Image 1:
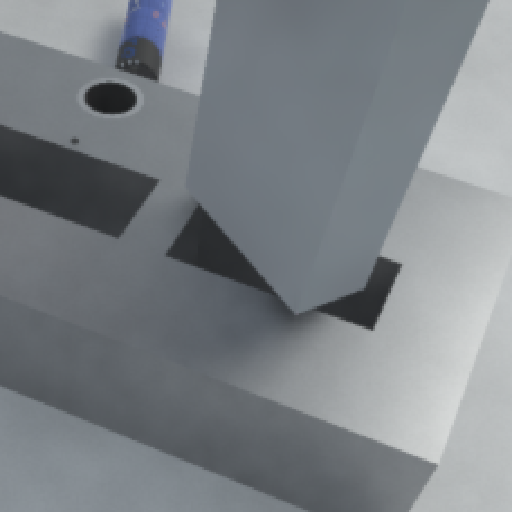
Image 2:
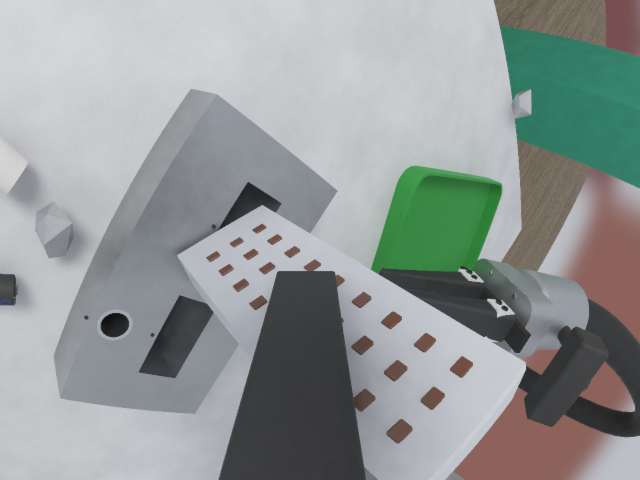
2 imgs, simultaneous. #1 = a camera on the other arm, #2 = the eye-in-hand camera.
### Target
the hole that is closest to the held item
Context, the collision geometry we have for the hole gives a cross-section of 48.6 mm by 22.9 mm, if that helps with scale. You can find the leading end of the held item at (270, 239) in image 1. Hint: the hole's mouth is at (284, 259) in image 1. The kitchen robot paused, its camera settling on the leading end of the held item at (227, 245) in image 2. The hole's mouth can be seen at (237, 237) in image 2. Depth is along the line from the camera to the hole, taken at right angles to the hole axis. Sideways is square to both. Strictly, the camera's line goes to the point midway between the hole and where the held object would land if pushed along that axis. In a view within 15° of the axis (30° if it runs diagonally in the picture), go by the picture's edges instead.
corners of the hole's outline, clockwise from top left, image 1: (204, 195), (402, 263), (373, 331), (164, 255)
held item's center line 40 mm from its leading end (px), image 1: (320, 66)
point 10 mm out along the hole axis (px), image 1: (293, 223)
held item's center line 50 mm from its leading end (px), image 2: (288, 299)
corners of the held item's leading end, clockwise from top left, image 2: (179, 254), (260, 207), (270, 236), (194, 283)
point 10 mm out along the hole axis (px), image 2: (247, 247)
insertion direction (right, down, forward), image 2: [-0.61, -0.42, 0.67]
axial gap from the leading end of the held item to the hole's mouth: 1.0 mm
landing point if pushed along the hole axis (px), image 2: (226, 244)
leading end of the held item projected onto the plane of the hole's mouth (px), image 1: (270, 243)

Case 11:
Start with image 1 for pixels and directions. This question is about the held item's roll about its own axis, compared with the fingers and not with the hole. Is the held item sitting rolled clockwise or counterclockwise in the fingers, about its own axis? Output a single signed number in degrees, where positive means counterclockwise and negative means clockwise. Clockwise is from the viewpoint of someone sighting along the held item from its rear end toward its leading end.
12

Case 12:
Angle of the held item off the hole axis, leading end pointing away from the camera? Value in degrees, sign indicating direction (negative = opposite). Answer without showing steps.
-1

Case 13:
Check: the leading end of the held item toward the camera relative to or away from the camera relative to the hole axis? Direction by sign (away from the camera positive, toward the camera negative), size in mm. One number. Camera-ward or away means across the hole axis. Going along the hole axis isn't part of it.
4.4

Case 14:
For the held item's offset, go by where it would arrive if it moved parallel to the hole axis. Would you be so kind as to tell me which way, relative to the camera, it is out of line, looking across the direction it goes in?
Away from the camera

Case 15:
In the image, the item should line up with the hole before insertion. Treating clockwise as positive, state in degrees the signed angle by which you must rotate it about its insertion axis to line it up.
-35°

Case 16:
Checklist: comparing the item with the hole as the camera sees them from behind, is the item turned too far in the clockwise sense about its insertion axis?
Yes

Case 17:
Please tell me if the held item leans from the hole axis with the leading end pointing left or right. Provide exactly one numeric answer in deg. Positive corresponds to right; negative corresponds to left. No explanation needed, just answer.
-3

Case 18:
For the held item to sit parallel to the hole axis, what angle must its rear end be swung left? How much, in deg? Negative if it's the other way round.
3

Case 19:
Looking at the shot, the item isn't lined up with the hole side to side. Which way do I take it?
Right

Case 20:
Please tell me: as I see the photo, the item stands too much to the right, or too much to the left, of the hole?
Too much to the left

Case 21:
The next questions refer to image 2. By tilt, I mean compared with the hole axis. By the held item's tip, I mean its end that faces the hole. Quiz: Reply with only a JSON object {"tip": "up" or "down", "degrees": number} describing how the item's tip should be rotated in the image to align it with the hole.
{"tip": "up", "degrees": 2}

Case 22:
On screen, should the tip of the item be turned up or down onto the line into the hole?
up

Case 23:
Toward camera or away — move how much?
2.1 mm away from the camera.

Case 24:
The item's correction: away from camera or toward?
Away from the camera.
